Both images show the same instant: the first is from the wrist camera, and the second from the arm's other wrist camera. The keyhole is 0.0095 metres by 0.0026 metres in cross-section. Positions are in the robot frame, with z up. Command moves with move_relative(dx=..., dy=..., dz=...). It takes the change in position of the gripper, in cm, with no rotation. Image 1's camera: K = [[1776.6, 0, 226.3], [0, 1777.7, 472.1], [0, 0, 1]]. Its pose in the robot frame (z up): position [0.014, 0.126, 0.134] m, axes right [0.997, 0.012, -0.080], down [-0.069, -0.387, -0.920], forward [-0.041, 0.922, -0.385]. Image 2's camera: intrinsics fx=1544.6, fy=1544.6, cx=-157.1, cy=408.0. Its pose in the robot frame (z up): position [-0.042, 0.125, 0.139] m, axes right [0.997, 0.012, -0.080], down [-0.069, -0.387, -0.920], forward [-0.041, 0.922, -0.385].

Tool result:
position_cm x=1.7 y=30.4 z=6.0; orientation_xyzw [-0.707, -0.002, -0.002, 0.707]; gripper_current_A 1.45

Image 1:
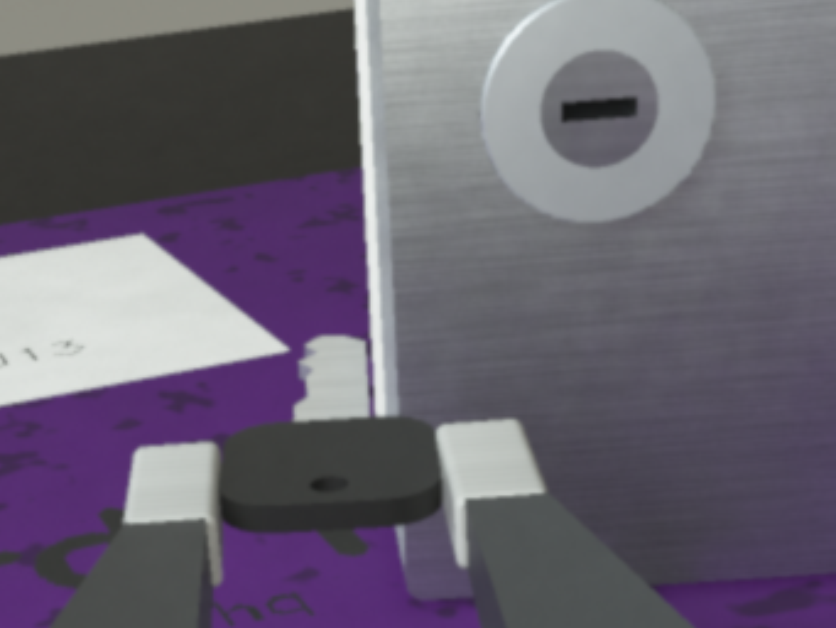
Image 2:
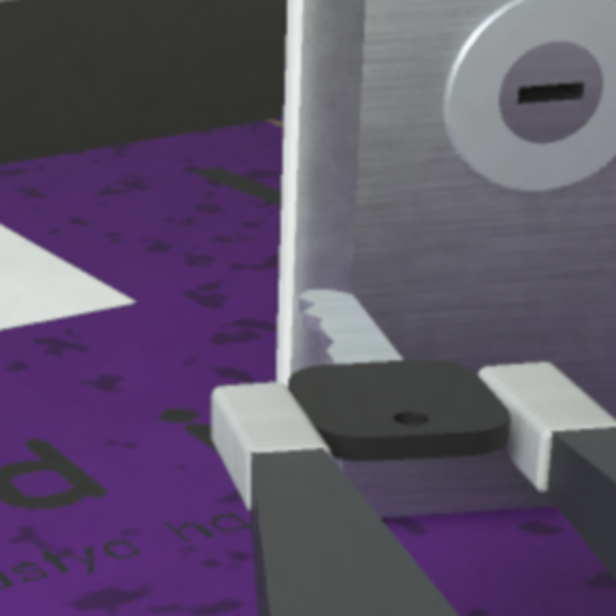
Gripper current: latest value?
1.45 A

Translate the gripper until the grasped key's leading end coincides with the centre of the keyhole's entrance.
move_relative(dx=3.6, dy=1.1, dz=2.5)
